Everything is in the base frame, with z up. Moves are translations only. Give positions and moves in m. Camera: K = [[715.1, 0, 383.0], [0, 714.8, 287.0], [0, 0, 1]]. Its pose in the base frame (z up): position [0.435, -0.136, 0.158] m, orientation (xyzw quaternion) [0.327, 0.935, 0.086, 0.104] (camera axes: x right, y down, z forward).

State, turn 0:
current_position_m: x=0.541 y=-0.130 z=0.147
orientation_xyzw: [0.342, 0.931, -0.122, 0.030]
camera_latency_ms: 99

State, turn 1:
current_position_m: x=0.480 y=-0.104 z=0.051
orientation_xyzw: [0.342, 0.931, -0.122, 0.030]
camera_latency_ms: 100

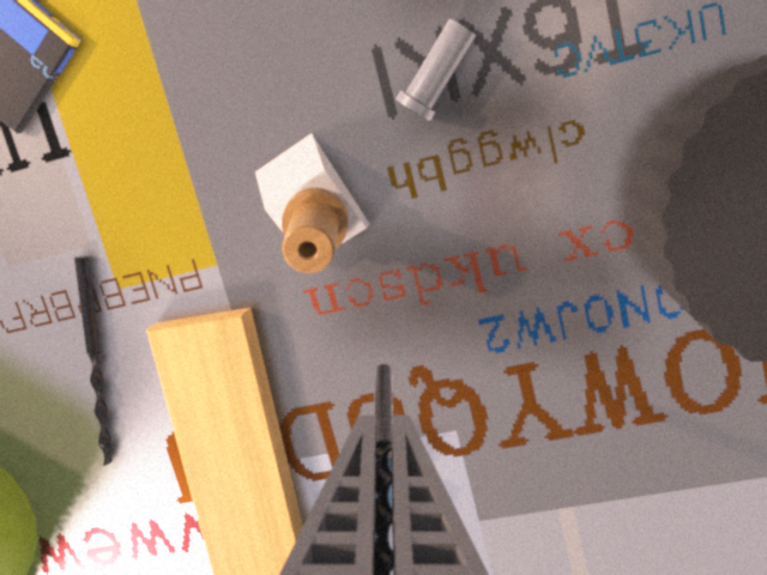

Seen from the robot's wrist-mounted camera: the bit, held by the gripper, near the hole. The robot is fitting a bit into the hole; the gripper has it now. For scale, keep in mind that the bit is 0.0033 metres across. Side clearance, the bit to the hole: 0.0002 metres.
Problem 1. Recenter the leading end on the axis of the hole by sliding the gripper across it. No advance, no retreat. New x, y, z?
x=0.478 y=-0.129 z=0.057

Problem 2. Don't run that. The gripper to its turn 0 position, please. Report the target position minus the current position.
x=0.061 y=-0.026 z=0.096

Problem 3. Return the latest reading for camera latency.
100 ms
